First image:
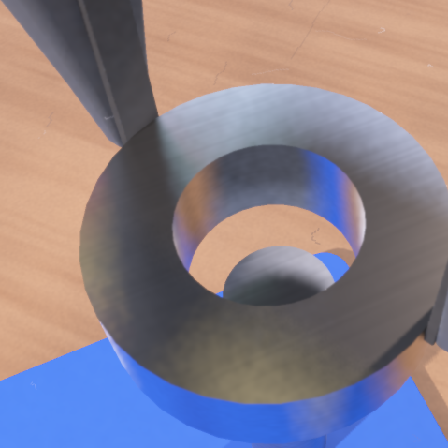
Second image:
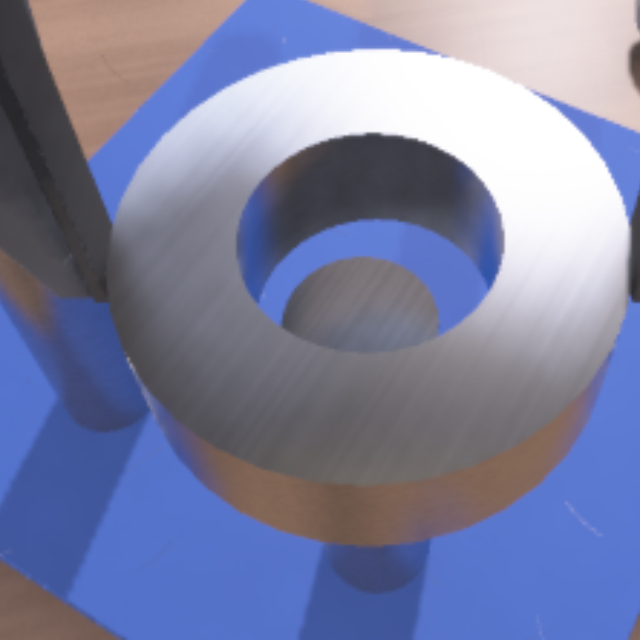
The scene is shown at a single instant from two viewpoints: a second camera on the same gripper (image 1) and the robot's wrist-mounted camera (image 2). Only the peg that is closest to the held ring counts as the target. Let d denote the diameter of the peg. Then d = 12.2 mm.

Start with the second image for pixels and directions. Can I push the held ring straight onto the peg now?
Yes. It's lined up and straight, so guide it straight on.
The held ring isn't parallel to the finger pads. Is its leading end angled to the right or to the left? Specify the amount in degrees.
0.0°
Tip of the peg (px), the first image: x=279, y=295
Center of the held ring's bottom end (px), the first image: x=273, y=274
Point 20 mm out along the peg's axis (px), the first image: x=272, y=183
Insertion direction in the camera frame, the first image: [0.00, 0.60, 0.80]
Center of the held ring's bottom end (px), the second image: x=375, y=316
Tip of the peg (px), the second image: x=360, y=322
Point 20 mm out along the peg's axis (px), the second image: x=346, y=156
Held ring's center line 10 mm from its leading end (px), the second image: x=370, y=239
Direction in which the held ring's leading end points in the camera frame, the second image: [0.00, 0.60, 0.80]
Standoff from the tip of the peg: 2.1 mm
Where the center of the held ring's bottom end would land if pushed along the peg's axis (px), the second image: x=375, y=329
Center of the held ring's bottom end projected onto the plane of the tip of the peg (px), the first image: x=274, y=284
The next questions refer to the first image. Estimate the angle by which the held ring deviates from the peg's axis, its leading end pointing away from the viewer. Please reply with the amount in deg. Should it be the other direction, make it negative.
0.0
